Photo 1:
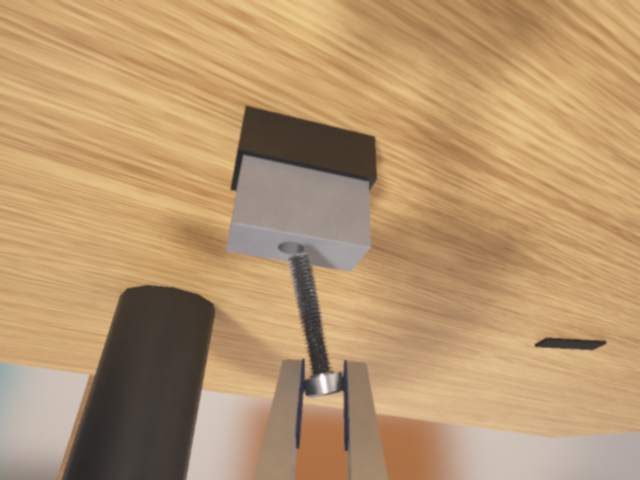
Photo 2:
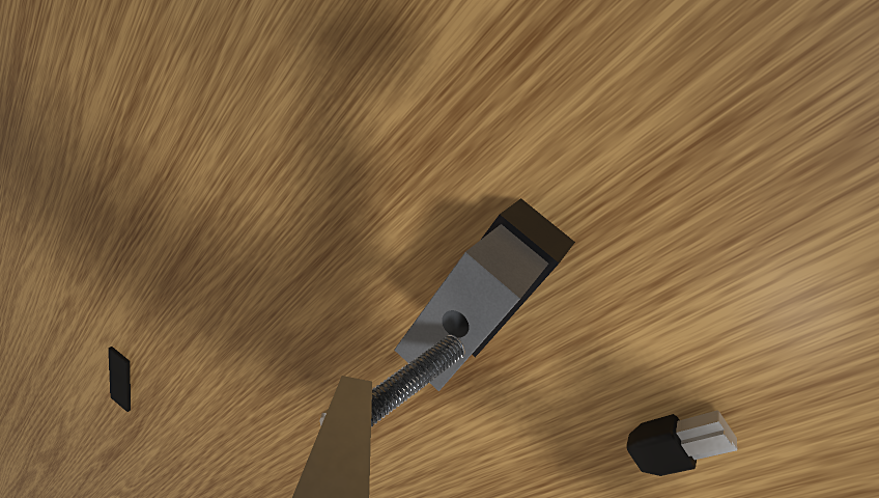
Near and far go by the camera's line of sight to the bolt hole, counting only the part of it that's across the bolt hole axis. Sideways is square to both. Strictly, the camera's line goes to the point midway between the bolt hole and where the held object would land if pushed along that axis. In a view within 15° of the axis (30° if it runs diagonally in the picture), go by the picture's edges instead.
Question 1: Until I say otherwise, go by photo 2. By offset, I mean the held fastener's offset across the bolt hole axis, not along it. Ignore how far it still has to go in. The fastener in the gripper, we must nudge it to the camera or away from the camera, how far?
To the camera, 1.8 mm.
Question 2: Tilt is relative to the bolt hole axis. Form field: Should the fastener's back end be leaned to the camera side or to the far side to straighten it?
The back end should be leaned 18° to the camera side.
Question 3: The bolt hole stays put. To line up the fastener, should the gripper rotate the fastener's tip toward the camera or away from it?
Rotate the tip 18° away from the camera.
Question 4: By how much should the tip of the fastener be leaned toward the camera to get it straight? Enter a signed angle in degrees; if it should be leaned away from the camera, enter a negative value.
-18°
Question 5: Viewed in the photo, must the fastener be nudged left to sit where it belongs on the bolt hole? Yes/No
Yes
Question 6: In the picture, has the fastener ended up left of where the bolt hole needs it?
No
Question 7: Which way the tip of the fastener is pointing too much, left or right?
It points too much to the right.
